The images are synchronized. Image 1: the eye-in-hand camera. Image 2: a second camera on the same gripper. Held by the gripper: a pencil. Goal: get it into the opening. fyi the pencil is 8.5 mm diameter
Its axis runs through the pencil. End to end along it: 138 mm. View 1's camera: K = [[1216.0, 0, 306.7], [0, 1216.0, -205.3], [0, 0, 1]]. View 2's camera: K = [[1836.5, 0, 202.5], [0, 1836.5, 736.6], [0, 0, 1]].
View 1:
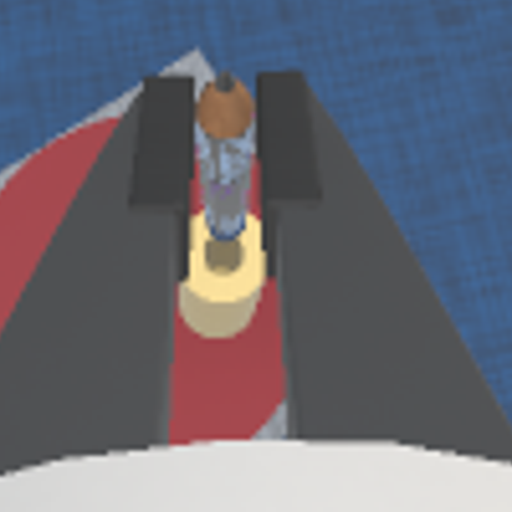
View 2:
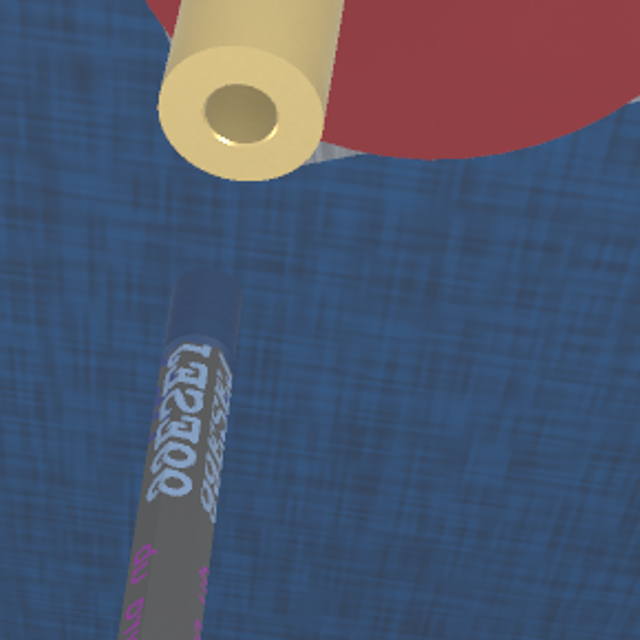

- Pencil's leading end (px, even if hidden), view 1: (226, 221)
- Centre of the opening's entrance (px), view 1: (223, 253)
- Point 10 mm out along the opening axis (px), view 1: (225, 244)
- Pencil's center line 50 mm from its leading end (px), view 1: (225, 187)
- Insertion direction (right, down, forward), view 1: [-0.09, 0.52, 0.85]
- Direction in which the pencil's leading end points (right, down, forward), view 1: [-0.06, 0.44, 0.90]
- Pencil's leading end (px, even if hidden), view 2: (208, 289)
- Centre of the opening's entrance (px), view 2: (240, 116)
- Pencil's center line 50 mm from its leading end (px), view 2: (164, 604)
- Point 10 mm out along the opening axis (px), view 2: (230, 169)
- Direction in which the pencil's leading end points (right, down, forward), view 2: [0.09, -0.81, 0.59]
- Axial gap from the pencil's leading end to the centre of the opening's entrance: 30 mm
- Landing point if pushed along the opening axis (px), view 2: (241, 121)
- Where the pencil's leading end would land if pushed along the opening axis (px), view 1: (222, 250)
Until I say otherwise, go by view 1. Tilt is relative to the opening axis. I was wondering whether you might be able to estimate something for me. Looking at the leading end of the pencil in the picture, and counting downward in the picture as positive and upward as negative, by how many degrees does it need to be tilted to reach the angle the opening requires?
+6°
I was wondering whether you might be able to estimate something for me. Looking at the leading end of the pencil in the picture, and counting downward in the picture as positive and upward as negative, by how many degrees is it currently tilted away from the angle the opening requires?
-6°
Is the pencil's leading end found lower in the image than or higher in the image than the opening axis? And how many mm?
Higher, 1 mm
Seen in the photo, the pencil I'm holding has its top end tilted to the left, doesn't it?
Yes
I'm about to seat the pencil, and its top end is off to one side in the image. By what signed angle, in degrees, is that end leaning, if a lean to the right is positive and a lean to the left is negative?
-2°
